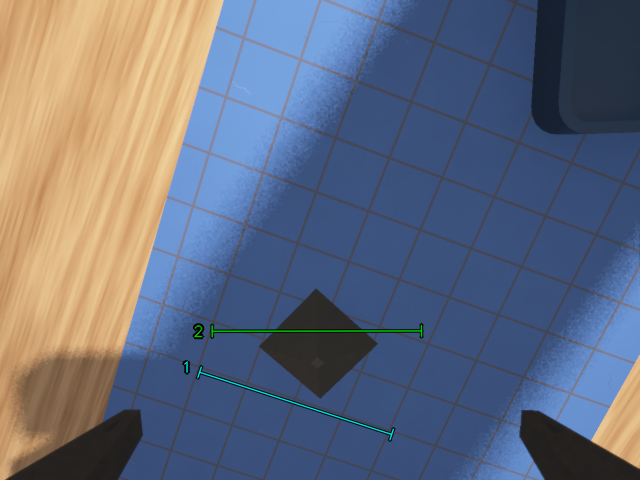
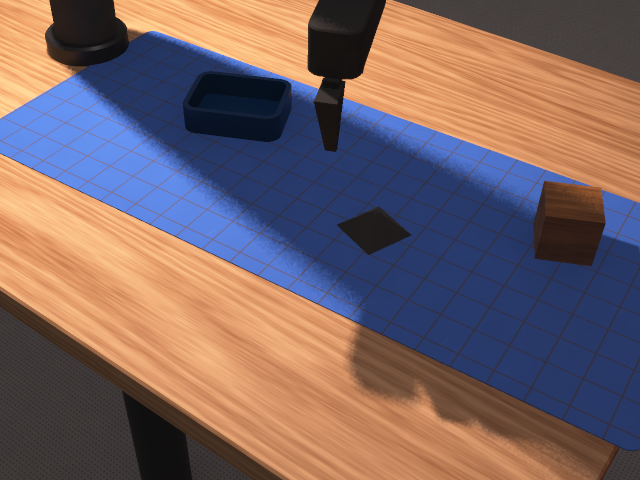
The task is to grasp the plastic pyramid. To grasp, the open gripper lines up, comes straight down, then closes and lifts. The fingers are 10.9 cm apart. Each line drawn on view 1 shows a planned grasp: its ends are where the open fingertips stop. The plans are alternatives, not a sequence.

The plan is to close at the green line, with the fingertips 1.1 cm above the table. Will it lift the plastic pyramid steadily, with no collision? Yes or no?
No

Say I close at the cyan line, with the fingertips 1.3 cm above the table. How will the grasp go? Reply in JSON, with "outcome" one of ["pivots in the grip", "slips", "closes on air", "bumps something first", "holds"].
{"outcome": "closes on air"}
